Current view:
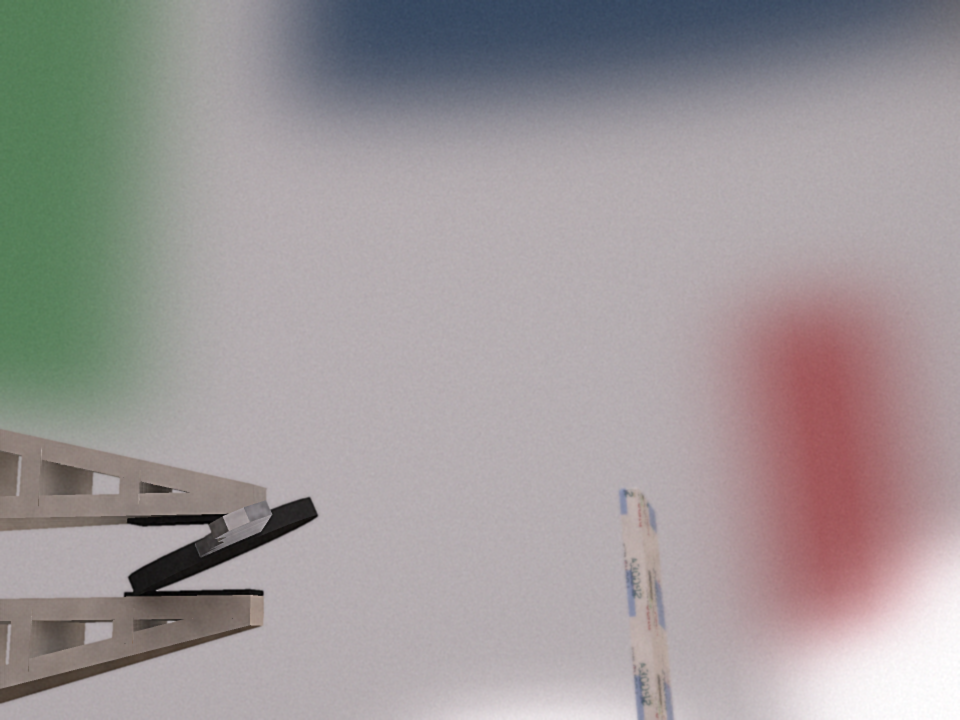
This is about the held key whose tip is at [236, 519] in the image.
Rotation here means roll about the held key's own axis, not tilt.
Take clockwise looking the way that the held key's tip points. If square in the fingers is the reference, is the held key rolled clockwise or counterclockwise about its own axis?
Clockwise
